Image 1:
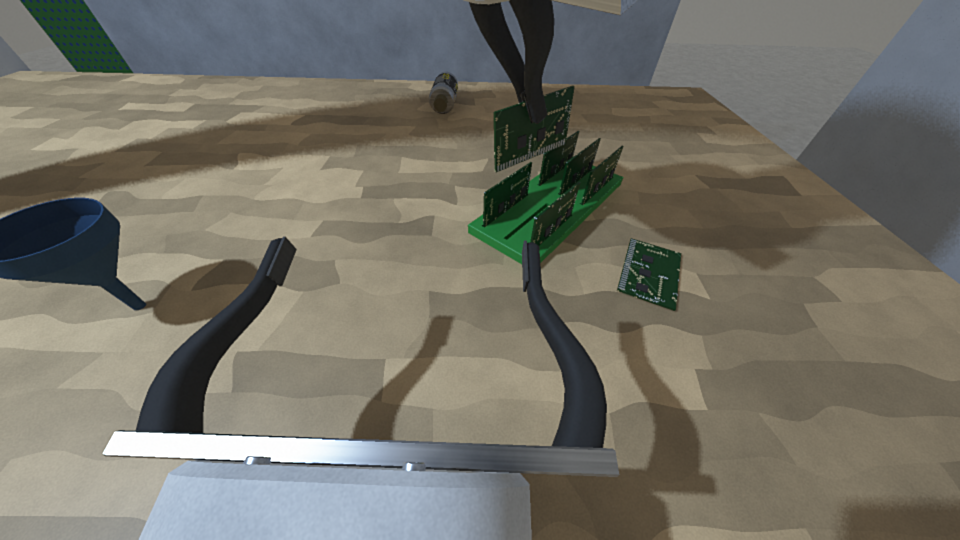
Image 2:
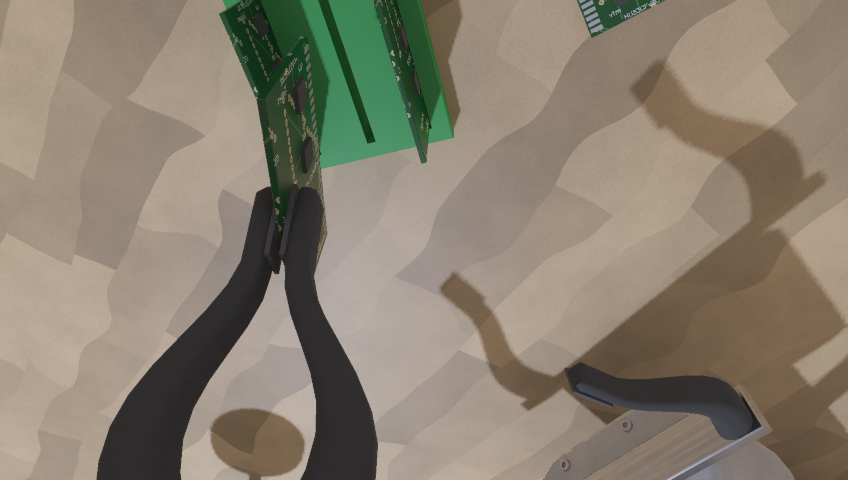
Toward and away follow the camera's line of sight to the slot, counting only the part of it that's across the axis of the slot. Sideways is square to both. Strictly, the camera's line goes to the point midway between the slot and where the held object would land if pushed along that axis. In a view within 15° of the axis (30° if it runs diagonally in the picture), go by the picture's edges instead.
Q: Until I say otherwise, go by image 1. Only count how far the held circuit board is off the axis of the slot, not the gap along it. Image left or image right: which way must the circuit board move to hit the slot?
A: Image right
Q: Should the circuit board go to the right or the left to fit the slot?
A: It should go to the right.
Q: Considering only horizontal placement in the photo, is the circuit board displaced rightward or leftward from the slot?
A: It's displaced leftward.
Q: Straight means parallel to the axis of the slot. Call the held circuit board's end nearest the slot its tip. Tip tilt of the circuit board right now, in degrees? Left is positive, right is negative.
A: -4°
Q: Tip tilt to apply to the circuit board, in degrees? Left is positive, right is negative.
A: +4°
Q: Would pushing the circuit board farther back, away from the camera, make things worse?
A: No
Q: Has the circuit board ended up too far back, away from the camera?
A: No
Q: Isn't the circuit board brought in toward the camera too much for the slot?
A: Yes
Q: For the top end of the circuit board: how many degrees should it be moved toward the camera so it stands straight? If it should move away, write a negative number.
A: -2°
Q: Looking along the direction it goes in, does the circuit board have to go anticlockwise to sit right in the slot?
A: Yes
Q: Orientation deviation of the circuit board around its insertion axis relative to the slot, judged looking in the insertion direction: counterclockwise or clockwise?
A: clockwise
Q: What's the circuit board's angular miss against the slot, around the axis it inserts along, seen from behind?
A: 16 degrees clockwise
